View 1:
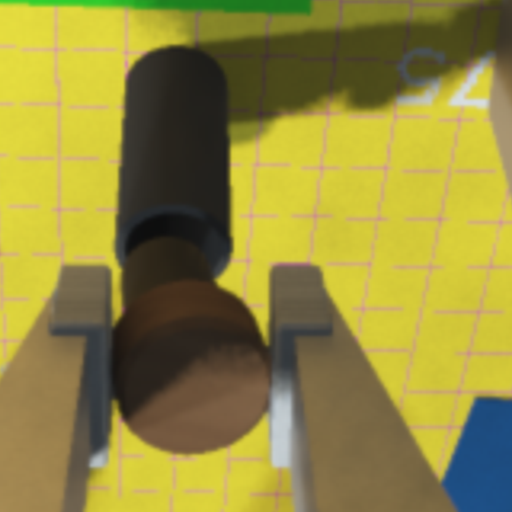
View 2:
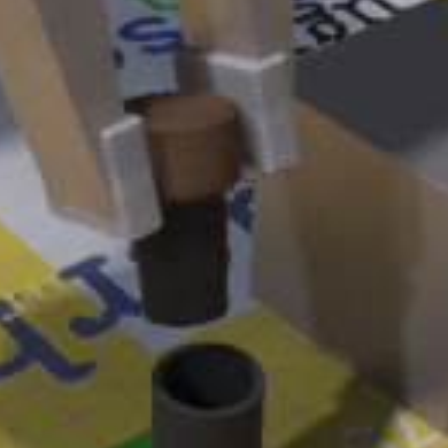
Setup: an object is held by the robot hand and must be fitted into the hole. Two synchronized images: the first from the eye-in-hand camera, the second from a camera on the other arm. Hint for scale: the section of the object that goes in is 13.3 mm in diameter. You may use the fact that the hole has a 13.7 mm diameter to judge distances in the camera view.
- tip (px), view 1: (165, 278)
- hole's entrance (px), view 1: (173, 249)
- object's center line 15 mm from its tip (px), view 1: (180, 332)
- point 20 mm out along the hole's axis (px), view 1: (171, 353)
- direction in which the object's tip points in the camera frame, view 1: [-0.13, -0.34, 0.93]
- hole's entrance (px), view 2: (208, 378)
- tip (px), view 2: (185, 311)
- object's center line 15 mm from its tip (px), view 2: (178, 209)
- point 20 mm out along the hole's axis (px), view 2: (211, 268)
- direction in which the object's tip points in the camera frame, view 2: [0.06, 0.89, 0.44]
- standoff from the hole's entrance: 10 mm
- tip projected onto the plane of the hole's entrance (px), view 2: (185, 366)
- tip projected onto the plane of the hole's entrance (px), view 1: (166, 227)
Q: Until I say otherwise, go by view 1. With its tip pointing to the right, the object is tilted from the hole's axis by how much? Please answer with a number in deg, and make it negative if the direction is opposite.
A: -8
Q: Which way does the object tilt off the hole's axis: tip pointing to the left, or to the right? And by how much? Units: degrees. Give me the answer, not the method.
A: 8 degrees left
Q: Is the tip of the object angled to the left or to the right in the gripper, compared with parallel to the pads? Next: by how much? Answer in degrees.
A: 8 degrees left
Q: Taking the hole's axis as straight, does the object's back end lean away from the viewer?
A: no
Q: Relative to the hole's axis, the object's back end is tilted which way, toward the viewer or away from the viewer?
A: toward
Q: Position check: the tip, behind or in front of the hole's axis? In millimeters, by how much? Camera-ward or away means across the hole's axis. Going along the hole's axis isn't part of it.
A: 4 mm in front
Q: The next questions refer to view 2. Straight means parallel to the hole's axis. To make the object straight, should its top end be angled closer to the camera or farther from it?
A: It should be angled closer to the camera.
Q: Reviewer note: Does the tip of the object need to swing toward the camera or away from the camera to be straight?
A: The tip needs to swing 18° away from the camera.
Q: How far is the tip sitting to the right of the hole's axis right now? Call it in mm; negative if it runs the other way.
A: -3
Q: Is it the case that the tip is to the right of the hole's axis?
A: no
